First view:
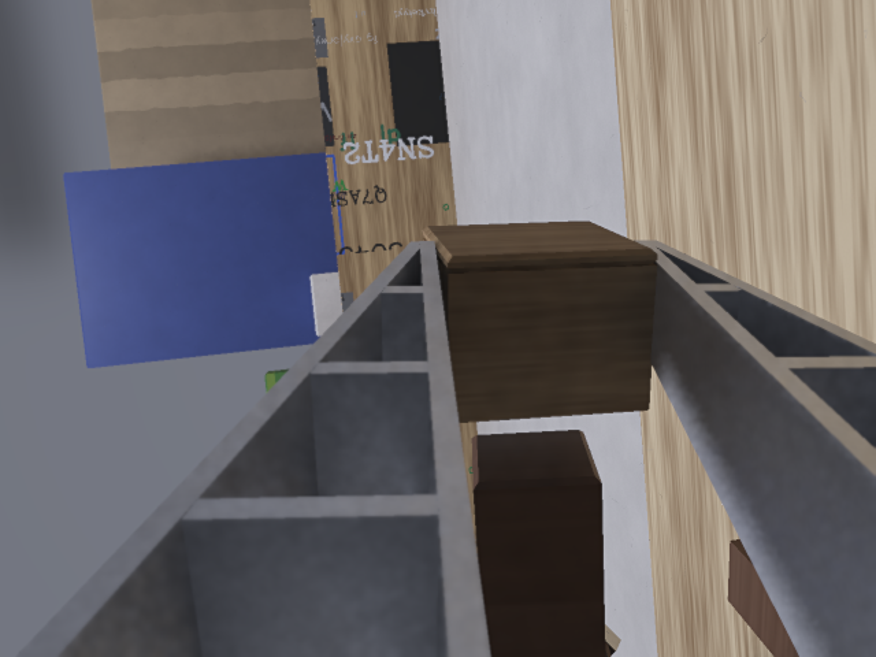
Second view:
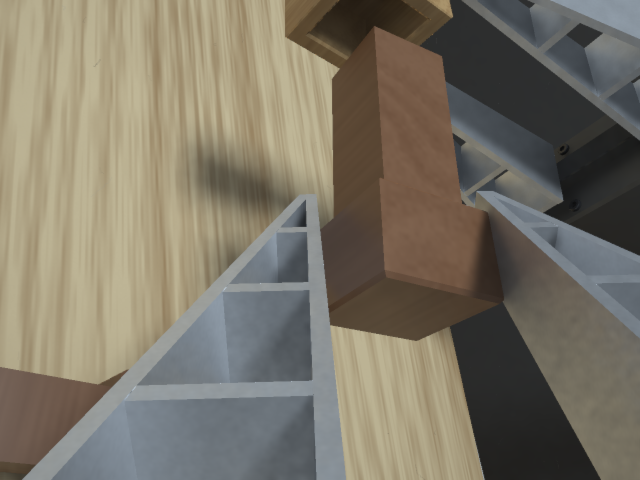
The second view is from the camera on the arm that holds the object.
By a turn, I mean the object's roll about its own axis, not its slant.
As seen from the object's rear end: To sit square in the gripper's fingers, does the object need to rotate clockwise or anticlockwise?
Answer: Anticlockwise
